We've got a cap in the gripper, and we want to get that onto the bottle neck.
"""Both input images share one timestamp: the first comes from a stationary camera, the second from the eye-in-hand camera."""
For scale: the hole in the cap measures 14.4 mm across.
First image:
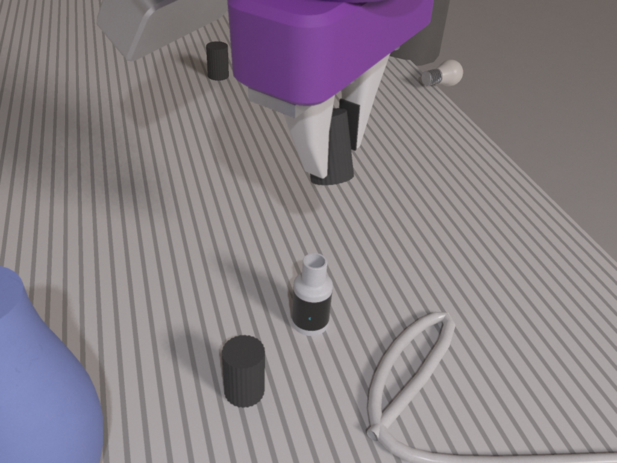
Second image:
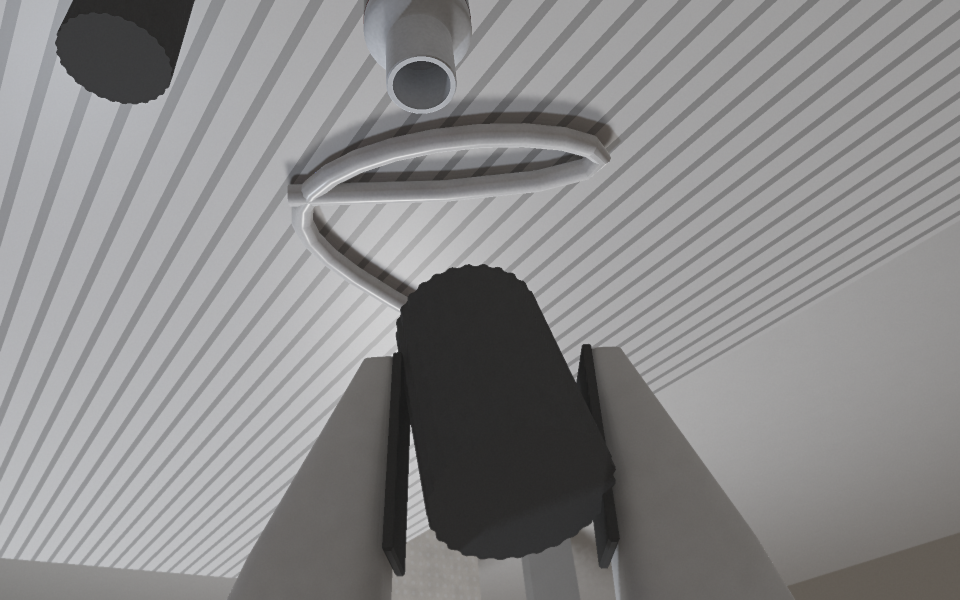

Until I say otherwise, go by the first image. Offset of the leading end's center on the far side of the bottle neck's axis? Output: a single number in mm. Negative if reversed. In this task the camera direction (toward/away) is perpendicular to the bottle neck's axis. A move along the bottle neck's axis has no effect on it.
+1.8

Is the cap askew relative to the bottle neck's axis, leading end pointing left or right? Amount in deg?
right, 12 deg

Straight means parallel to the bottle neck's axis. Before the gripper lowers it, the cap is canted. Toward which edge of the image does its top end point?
Left

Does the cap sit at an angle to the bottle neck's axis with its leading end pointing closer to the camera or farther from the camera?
closer
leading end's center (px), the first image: (332, 178)
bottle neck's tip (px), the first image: (315, 260)
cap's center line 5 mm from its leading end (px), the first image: (331, 167)
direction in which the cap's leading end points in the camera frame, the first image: [0.14, 0.91, 0.38]
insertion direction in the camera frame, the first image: [-0.05, 0.77, 0.63]
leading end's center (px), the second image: (467, 326)
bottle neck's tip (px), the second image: (421, 86)
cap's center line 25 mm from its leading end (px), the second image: (511, 461)
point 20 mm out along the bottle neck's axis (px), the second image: (426, 163)
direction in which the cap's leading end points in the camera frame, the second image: [-0.20, -0.54, 0.82]
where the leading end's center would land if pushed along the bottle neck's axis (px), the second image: (445, 99)
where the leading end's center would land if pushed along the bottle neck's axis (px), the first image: (324, 259)

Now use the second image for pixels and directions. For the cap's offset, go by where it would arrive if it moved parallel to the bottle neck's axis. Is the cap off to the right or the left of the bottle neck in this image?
The right

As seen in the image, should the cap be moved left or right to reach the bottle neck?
Left
